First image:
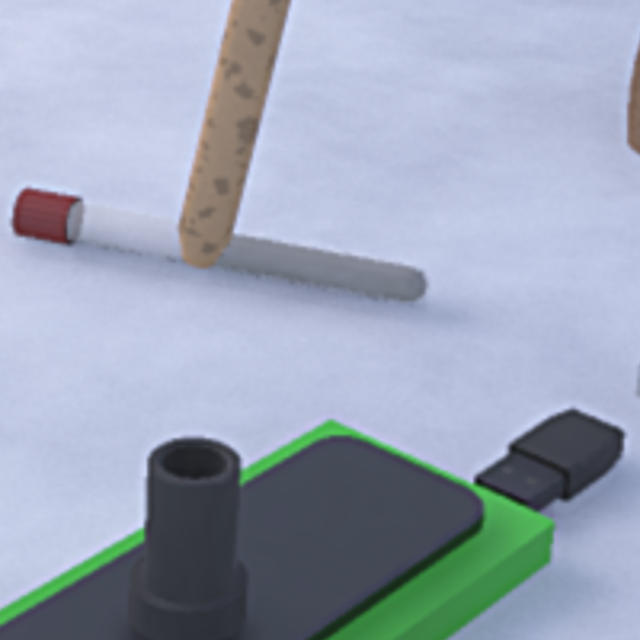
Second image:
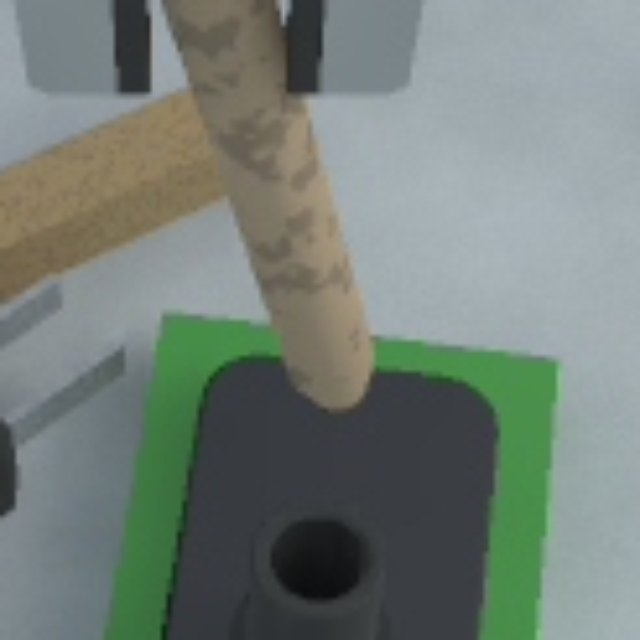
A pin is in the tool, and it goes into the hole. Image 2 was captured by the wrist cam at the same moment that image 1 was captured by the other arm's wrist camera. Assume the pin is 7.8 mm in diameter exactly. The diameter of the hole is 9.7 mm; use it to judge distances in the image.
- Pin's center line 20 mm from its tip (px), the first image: (227, 139)
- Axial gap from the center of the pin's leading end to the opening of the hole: 33.0 mm
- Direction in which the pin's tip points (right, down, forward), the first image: [-0.25, 0.86, 0.43]
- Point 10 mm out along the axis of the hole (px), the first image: (197, 400)
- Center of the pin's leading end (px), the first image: (198, 258)
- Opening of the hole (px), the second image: (318, 556)
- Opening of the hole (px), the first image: (194, 459)
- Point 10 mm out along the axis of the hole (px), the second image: (322, 511)
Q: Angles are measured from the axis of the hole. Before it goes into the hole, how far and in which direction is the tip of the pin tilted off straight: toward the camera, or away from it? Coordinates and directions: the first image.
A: 7° away from the camera
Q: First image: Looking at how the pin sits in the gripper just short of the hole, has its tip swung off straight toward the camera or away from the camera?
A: Its tip has swung 7° away from the camera.
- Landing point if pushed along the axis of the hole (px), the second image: (324, 552)
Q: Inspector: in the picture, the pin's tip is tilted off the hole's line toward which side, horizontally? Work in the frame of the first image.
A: Left
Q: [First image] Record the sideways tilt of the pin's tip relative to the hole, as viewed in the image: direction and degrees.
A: Left, 9°
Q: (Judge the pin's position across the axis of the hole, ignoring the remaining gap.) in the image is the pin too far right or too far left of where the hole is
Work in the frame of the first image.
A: too far left
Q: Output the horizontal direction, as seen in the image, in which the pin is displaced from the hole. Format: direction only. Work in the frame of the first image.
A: left
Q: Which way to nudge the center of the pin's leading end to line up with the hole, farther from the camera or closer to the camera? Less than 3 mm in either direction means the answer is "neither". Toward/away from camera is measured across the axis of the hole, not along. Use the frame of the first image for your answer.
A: neither
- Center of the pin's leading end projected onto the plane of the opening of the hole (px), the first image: (189, 459)
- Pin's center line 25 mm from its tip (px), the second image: (291, 231)
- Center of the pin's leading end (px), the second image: (338, 388)
